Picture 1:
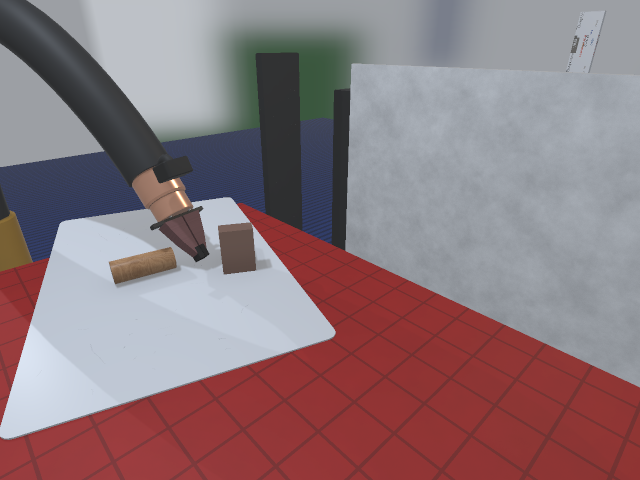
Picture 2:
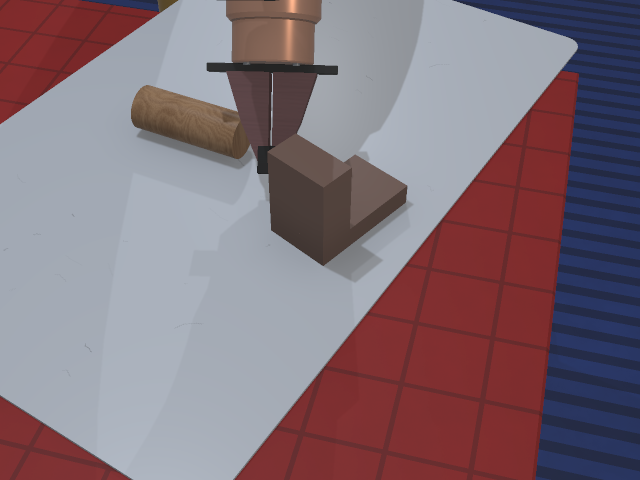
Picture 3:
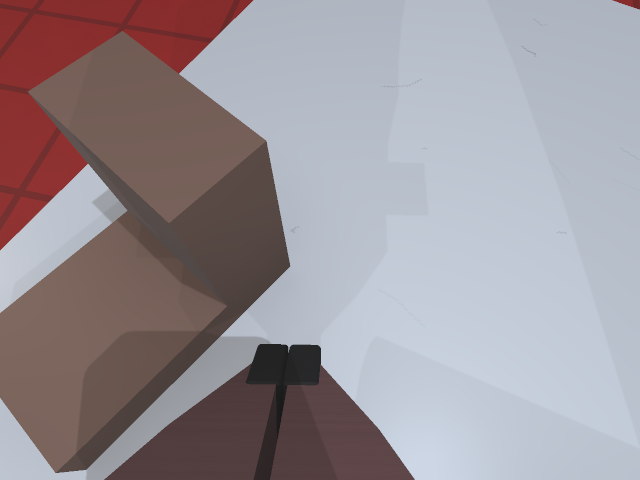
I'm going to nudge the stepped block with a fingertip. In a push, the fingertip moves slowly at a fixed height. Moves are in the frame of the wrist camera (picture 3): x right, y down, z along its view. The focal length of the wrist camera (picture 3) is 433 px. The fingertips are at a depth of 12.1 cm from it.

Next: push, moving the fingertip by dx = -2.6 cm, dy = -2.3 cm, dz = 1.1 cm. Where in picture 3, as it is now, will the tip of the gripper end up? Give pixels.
(205, 287)

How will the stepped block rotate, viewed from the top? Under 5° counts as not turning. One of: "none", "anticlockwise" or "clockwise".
none

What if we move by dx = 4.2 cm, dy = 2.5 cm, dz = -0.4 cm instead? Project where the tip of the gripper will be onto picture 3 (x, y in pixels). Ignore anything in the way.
(442, 472)

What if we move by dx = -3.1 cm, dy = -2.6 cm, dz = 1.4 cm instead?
(191, 278)

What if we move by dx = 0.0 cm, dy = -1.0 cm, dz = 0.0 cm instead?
(289, 341)

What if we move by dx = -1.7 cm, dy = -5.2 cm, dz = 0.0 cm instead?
(230, 187)

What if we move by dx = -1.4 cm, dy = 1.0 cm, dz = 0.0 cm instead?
(237, 412)

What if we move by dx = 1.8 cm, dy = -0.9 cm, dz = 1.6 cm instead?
(349, 333)
